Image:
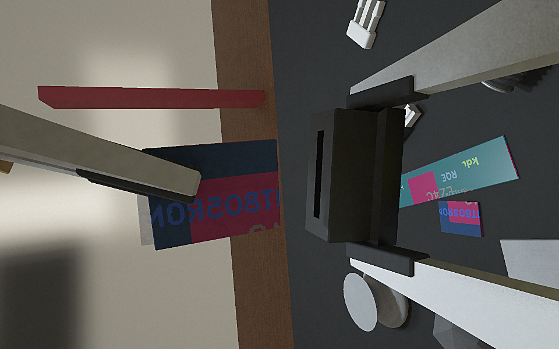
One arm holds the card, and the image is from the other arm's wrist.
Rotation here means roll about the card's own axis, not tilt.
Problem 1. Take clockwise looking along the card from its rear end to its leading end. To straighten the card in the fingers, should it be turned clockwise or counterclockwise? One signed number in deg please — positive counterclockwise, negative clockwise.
18
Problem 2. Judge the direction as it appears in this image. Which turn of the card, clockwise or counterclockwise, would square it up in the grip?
counterclockwise
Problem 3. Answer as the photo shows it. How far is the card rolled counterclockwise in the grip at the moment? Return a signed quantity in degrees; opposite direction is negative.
-18
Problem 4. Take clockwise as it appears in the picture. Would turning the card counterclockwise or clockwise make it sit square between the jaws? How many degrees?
counterclockwise, 18 deg
